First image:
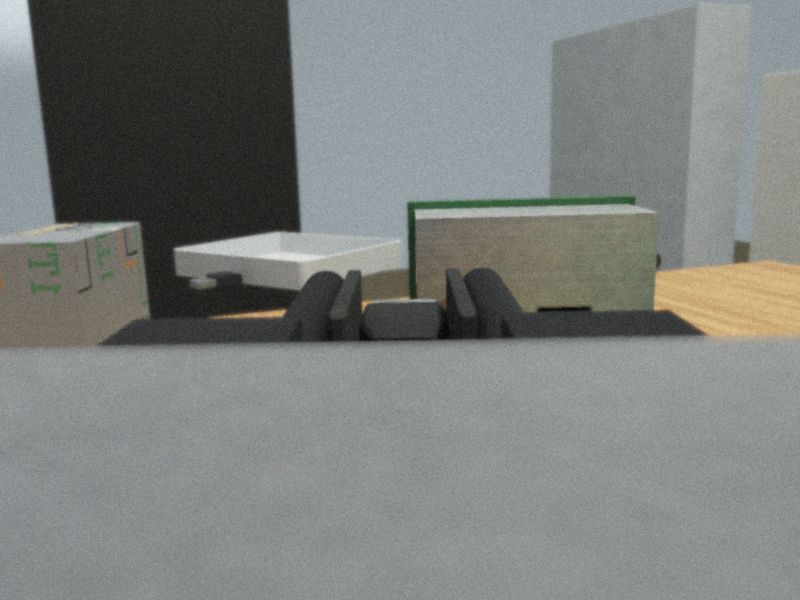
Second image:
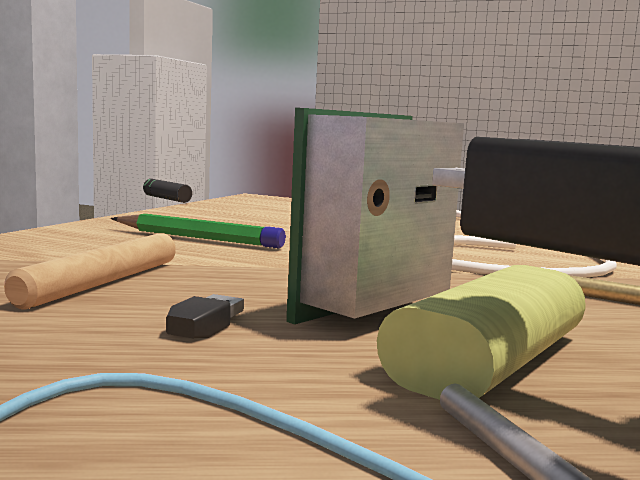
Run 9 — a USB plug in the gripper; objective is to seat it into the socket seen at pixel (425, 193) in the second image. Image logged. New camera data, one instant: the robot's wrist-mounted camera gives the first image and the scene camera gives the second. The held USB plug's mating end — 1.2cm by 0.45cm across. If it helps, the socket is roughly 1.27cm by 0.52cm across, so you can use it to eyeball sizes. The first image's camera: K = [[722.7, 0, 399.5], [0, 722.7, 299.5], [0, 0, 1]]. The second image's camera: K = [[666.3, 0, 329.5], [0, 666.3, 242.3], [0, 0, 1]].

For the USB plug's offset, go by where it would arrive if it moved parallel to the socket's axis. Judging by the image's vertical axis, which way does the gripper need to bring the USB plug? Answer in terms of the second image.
Down

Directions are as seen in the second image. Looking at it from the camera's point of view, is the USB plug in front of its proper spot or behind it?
front
